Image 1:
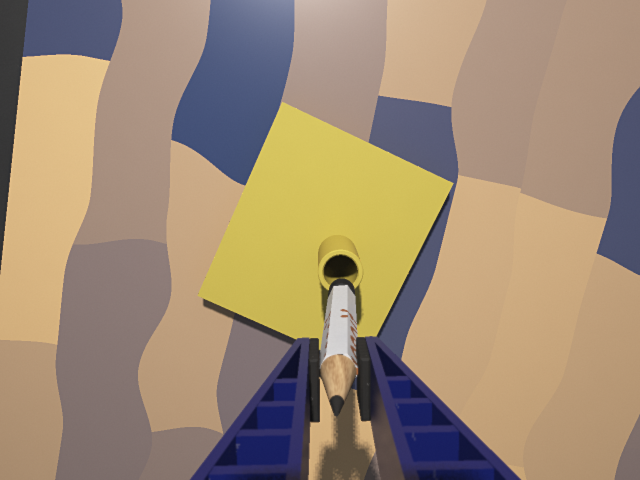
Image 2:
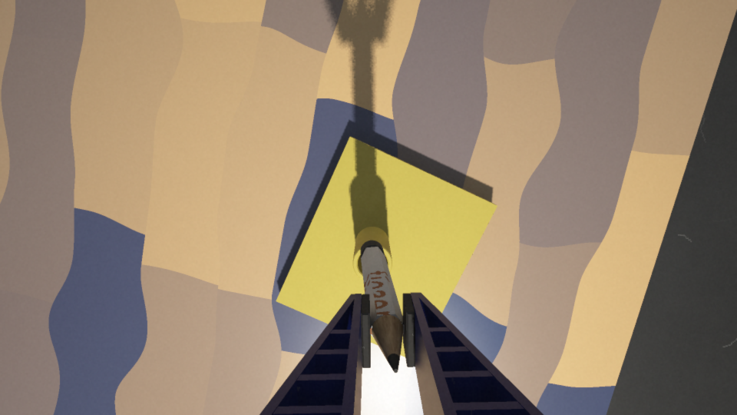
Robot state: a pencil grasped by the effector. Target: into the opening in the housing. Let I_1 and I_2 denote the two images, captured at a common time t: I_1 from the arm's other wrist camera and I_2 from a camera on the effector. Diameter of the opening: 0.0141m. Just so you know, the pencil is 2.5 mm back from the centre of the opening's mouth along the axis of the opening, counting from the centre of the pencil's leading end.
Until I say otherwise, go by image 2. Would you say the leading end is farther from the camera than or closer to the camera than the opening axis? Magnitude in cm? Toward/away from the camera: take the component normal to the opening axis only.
closer, 0.69 cm
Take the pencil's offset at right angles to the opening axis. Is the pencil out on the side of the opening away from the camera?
No
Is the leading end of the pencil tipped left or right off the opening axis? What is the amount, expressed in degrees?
left, 3°
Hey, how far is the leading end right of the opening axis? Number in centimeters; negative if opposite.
-0.04
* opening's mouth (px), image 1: (340, 272)
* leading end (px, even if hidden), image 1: (341, 290)
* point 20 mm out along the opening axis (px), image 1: (342, 284)
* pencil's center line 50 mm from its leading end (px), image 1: (340, 331)
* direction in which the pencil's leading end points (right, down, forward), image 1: [0.05, -0.15, 0.99]
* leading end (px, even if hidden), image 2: (371, 250)
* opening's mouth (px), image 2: (372, 263)
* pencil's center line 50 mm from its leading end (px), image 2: (379, 290)
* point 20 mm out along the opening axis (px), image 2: (372, 277)
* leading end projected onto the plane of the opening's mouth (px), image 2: (371, 249)
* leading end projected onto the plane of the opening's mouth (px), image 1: (341, 288)
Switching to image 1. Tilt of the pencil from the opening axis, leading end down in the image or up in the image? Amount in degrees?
down, 1°
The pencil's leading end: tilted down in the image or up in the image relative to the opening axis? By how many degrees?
down, 1°
